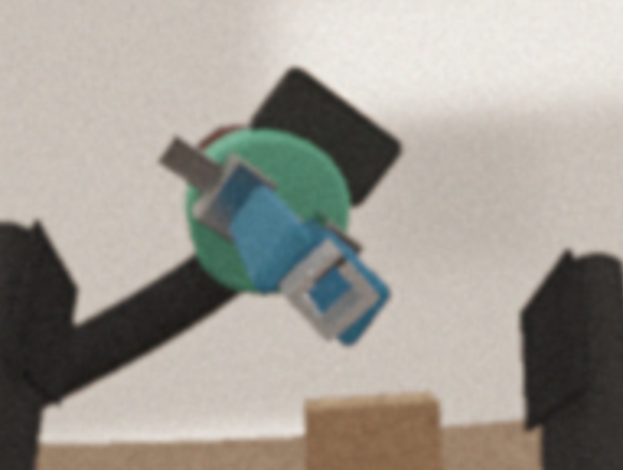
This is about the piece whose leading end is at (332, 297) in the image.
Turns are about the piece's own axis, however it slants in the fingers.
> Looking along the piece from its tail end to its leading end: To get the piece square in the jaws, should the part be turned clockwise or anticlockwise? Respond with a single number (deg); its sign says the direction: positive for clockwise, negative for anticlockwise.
13

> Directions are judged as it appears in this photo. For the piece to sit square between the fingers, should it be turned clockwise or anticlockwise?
Anticlockwise
